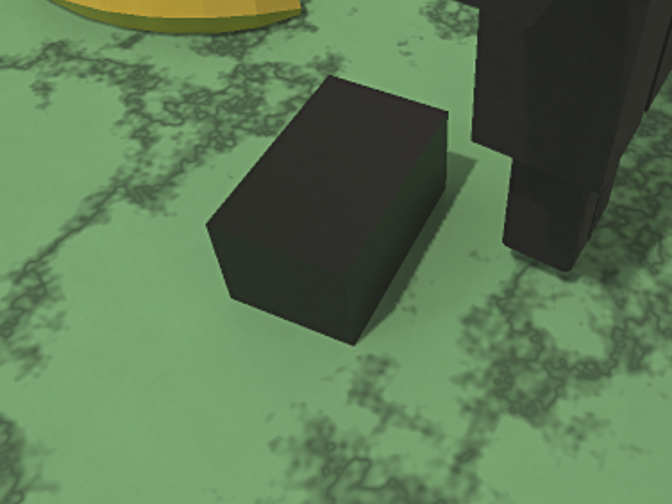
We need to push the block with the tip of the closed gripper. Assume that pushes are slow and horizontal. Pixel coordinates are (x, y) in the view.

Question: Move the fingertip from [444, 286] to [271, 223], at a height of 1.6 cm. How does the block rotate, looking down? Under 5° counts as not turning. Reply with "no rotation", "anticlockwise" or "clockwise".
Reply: clockwise
